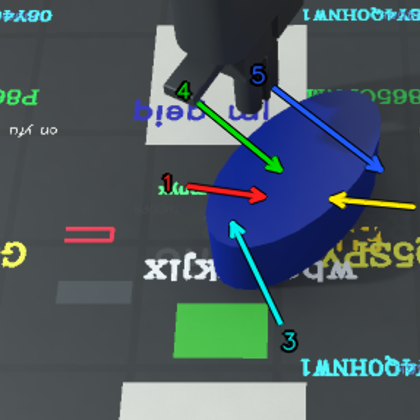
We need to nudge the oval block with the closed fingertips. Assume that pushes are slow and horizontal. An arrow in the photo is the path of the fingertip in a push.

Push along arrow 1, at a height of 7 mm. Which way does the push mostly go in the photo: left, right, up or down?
right

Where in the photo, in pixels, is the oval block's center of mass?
[296, 188]

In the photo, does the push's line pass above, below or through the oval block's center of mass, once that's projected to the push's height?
Through it

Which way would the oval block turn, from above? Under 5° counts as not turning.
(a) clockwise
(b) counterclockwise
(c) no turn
c
